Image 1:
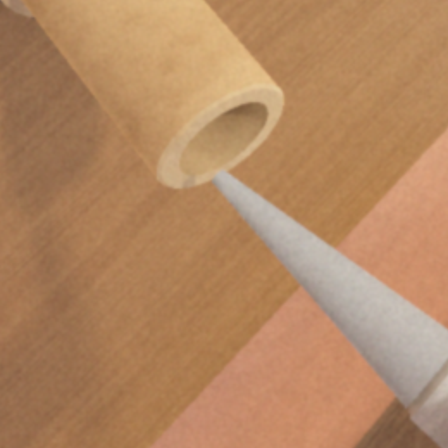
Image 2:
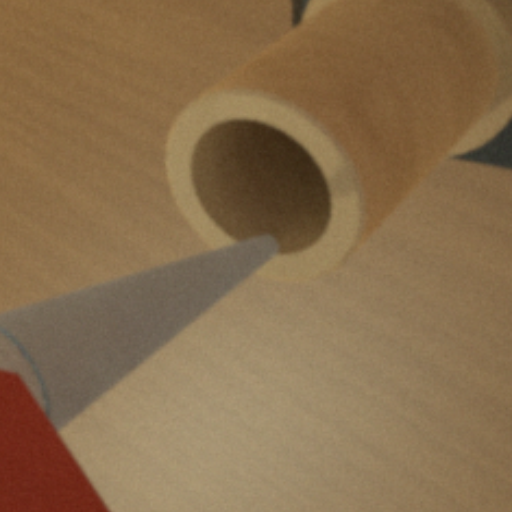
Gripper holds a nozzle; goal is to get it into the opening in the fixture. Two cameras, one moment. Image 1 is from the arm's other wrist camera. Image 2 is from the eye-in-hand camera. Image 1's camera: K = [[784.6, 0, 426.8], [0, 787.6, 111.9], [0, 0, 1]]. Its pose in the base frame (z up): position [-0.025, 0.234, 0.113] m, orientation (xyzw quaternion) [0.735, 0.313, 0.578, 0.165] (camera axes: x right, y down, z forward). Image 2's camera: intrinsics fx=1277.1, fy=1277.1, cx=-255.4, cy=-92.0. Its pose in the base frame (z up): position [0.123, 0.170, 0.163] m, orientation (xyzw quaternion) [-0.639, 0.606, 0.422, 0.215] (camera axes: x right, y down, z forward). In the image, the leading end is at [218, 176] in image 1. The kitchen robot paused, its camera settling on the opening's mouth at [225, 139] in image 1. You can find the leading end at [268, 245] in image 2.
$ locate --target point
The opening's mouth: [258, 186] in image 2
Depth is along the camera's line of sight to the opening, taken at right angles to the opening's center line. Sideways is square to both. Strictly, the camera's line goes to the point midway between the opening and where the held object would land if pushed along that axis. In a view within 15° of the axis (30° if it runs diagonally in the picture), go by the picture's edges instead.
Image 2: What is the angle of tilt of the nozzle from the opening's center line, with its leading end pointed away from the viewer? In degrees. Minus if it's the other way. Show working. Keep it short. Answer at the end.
If it were straight, the nozzle would be seen about 38° from end-on
It's seen about 39° from end-on
Its back end leans 39 - 38 = 1° away from the viewer, so its leading end points toward the viewer
Final answer: -1
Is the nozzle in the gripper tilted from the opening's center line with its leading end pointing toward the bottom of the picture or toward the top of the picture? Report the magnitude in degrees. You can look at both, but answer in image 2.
down, 9°
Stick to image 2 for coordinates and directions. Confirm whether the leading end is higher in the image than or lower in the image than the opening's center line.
lower
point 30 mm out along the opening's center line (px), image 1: [381, 332]
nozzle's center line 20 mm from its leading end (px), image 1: [344, 291]
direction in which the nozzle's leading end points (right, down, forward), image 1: [-0.76, -0.63, 0.18]
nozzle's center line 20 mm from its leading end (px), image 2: [119, 323]
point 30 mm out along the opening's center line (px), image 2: [73, 348]
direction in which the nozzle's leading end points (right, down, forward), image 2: [0.80, -0.15, 0.58]
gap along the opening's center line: 4.2 mm
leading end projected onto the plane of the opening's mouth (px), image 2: [290, 225]
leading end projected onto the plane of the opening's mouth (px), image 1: [197, 150]
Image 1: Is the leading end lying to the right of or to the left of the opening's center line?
left
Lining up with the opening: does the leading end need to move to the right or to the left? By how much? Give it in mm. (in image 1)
right, 3.3 mm
